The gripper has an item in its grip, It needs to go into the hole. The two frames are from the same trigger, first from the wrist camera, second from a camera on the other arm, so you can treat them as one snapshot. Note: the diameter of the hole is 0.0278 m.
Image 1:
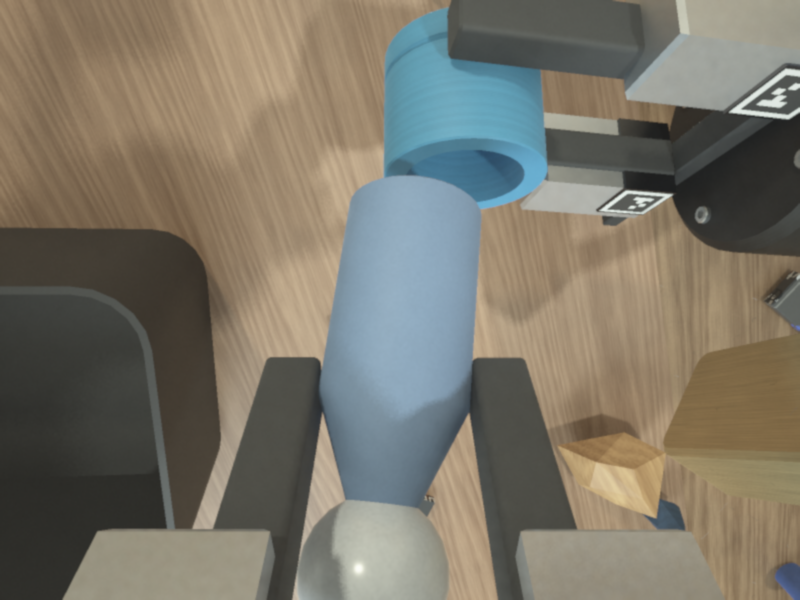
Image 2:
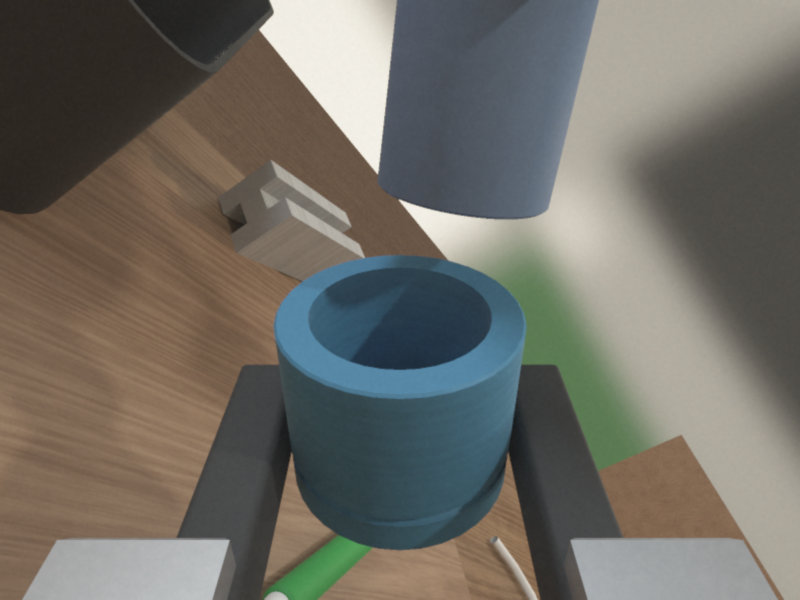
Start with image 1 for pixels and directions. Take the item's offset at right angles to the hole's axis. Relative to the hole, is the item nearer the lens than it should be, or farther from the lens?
Nearer
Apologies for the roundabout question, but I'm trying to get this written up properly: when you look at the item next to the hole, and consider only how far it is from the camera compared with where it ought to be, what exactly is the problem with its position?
It's too close to the camera
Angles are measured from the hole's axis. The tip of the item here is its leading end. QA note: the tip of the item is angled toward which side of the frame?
Right
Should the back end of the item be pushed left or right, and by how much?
Right, 5.5°
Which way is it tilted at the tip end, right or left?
right
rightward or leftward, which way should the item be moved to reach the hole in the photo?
rightward
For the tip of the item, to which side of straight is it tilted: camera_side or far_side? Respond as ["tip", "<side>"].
["tip", "far_side"]
